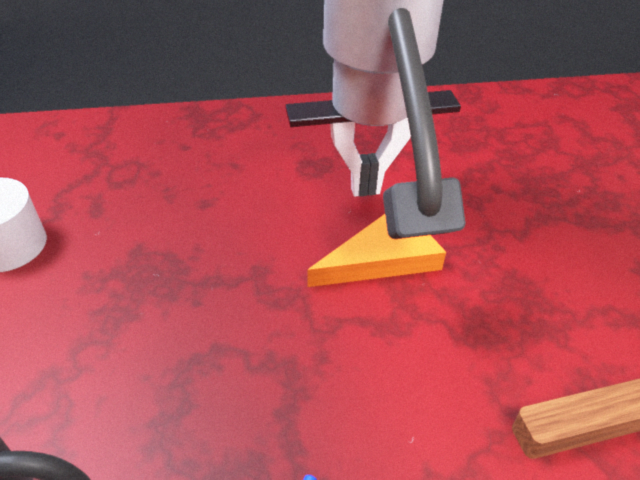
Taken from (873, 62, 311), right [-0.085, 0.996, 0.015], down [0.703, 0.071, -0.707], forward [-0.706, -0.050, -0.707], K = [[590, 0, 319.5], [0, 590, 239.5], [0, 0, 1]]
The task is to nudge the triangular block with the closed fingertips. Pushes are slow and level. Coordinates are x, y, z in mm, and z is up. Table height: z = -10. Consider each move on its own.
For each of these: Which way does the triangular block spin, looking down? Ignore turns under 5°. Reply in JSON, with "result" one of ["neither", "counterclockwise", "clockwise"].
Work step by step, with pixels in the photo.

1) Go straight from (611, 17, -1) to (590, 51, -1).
Center of mass: (384, 249)
Path: (280, 288) to (332, 269)
Looking along the push, its line passes 1 mm left of the center of mass.
That leaves almost no lever to turn it.
Answer: {"result": "neither"}

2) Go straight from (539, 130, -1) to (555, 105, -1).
Center of mass: (384, 249)
Path: (439, 227) to (405, 239)
Looking along the push, its line passes 1 mm right of the center of mass.
That leaves almost no lever to turn it.
Answer: {"result": "neither"}

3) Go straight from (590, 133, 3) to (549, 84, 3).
Center of mass: (384, 249)
Path: (447, 274) to (379, 228)
Looking along the push, its line passes 10 mm right of the center of mass.
Pushing on the right turns it counterclockwise.
Answer: {"result": "counterclockwise"}
